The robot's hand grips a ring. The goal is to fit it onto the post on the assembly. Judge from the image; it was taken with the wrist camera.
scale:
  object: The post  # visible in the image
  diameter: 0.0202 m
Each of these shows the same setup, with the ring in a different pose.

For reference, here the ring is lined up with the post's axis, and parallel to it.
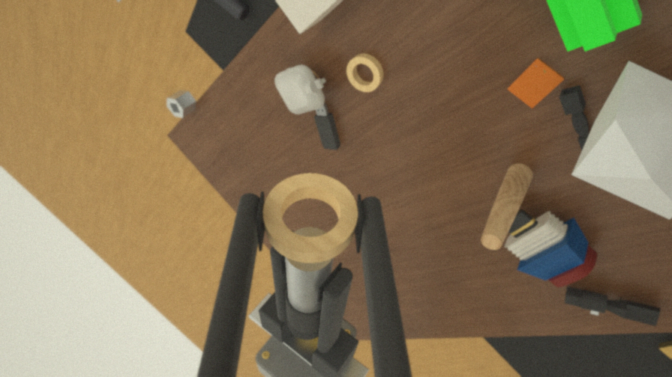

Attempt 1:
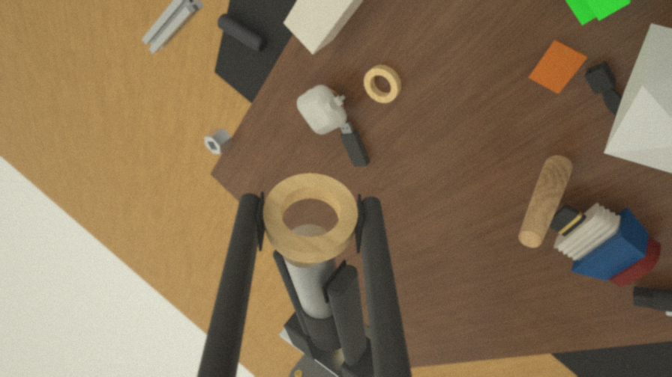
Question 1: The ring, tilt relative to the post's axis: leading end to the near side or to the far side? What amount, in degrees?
far side, 7°
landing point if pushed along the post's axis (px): (316, 244)

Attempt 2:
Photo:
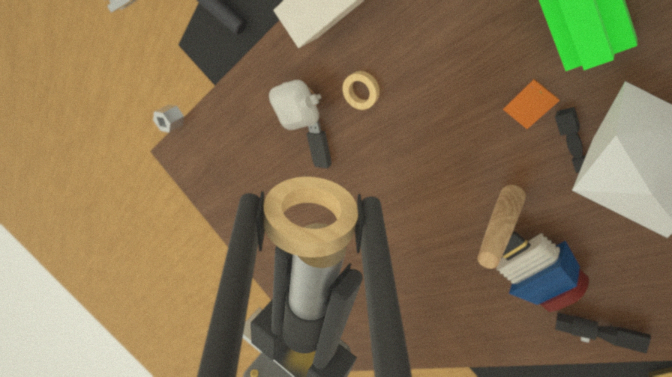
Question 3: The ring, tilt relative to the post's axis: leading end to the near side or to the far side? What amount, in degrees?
near side, 9°
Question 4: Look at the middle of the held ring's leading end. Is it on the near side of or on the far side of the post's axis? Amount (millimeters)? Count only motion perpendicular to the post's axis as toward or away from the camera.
far side, 1.4 mm
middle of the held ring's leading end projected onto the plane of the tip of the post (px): (307, 239)

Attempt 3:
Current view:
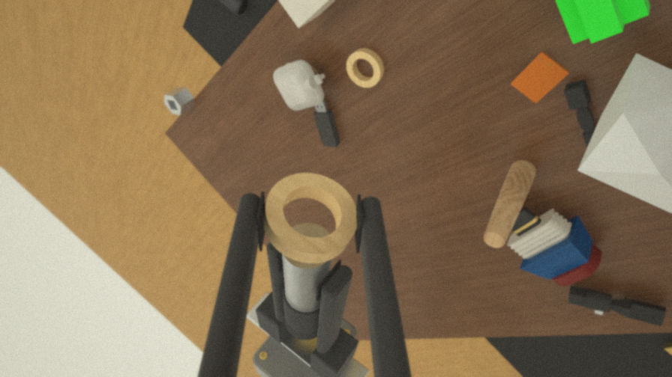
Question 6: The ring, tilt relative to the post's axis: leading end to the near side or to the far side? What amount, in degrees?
far side, 1°
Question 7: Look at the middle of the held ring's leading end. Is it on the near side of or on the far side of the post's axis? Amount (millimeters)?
far side, 2.2 mm
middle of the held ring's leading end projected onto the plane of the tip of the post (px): (307, 240)

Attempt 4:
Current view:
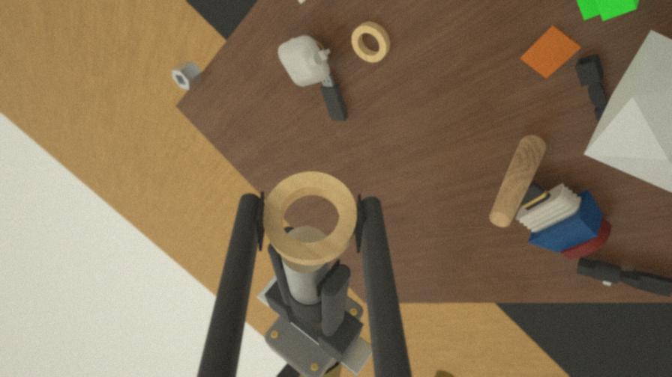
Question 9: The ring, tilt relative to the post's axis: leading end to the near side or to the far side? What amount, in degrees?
far side, 6°
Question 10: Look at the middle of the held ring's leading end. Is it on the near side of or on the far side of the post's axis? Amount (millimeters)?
far side, 3.1 mm
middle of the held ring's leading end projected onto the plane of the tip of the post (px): (312, 240)

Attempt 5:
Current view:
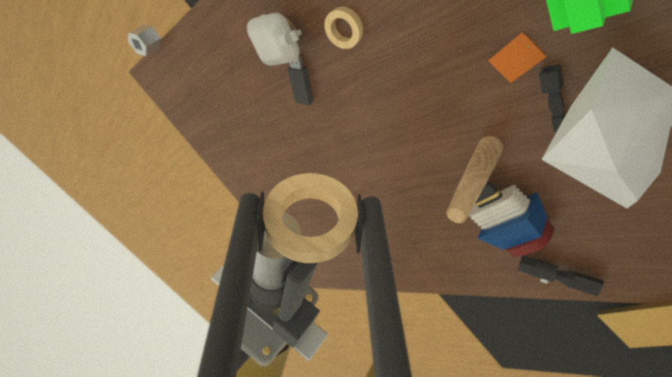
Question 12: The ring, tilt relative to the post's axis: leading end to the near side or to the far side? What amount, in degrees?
near side, 7°
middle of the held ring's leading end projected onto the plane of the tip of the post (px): (306, 237)

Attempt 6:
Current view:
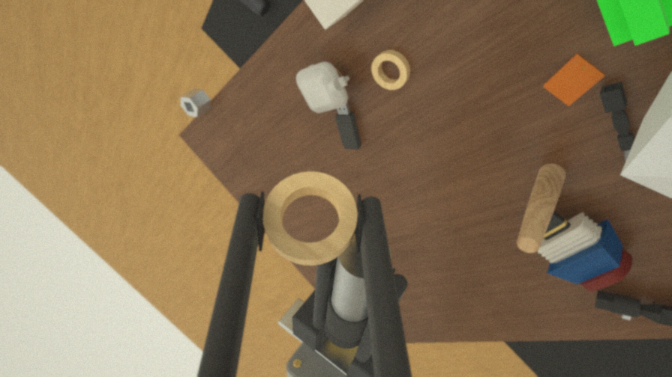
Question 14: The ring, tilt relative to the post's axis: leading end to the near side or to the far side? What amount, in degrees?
far side, 12°
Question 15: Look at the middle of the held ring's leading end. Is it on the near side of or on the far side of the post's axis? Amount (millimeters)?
far side, 5.4 mm
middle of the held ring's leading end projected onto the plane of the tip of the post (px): (310, 233)

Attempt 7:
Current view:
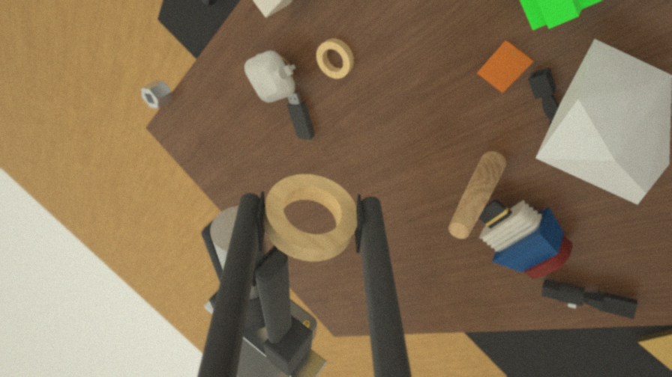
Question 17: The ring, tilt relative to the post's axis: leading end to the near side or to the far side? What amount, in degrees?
near side, 4°
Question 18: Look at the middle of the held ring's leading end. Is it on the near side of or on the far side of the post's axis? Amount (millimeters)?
near side, 6.3 mm
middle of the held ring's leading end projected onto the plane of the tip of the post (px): (308, 233)
